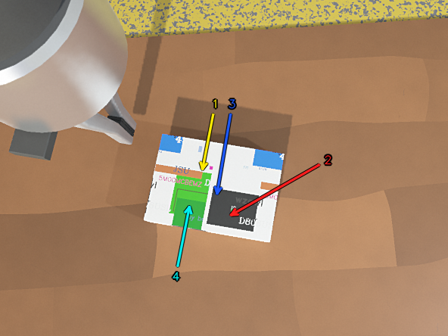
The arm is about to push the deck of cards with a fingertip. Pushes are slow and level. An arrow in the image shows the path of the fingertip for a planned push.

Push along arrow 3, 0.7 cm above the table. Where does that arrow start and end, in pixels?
From (230, 114) to (217, 193)

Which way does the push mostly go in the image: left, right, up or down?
down

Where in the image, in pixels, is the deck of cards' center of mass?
(216, 188)

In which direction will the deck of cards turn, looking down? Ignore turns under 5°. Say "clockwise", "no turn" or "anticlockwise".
no turn
